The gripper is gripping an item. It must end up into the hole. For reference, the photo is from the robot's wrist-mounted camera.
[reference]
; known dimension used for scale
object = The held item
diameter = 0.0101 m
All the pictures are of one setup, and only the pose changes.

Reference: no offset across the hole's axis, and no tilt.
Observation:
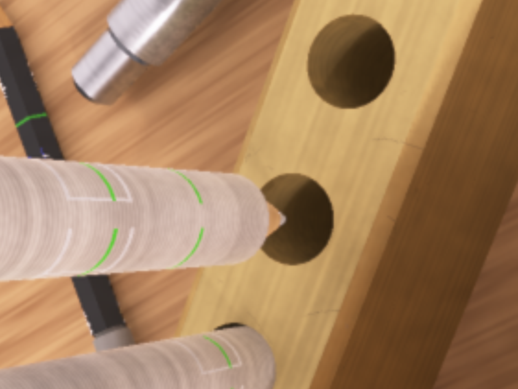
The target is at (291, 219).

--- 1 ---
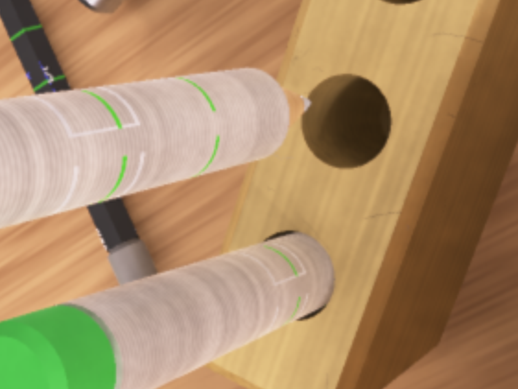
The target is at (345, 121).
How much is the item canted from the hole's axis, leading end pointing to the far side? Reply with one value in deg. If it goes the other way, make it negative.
-7

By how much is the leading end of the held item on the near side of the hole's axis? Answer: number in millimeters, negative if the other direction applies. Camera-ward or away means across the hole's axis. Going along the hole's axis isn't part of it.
-4
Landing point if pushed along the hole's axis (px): (316, 102)
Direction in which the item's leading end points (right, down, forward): [0.57, -0.16, 0.80]

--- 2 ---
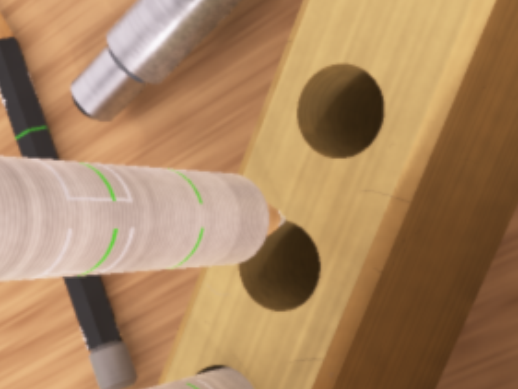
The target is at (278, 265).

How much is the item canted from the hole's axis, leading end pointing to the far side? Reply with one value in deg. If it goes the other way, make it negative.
1

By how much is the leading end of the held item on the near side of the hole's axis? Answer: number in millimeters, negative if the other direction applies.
2
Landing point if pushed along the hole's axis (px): (289, 218)
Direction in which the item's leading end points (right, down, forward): [0.53, 0.02, 0.85]

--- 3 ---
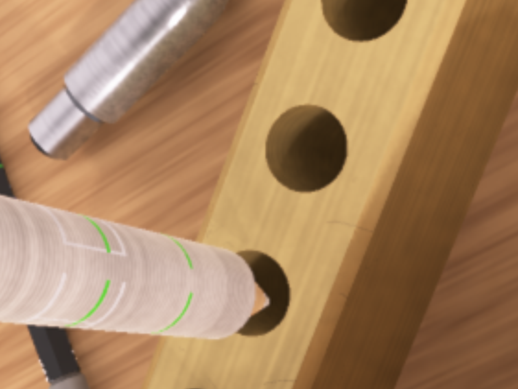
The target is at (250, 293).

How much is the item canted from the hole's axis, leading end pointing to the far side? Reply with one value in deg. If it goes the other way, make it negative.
-1

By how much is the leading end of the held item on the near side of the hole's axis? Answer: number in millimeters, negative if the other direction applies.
6
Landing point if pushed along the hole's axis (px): (294, 296)
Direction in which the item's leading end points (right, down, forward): [0.50, 0.16, 0.85]

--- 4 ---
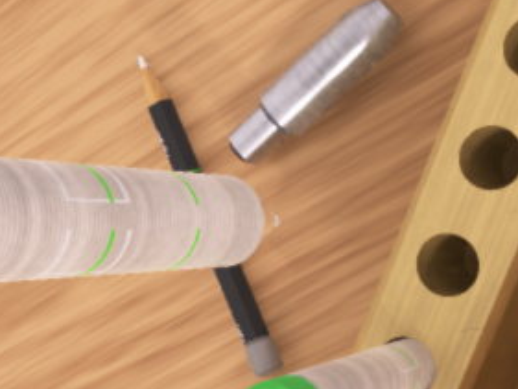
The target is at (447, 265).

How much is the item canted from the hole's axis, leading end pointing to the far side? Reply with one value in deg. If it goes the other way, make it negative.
-1

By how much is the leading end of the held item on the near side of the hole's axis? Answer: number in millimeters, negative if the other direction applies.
0
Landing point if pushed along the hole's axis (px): (443, 220)
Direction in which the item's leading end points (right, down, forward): [0.52, 0.03, 0.85]

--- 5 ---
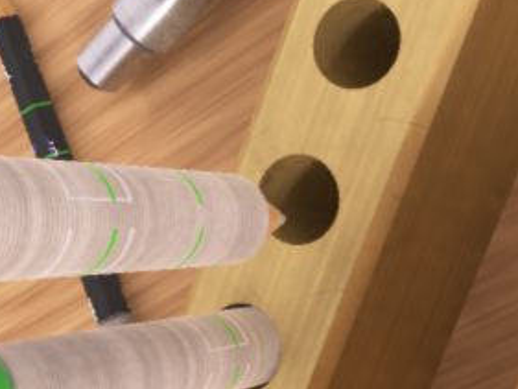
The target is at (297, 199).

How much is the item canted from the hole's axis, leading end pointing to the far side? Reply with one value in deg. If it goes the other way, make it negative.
0

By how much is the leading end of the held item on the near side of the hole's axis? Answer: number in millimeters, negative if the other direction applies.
0
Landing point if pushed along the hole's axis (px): (295, 219)
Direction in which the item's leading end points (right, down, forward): [0.53, 0.02, 0.85]
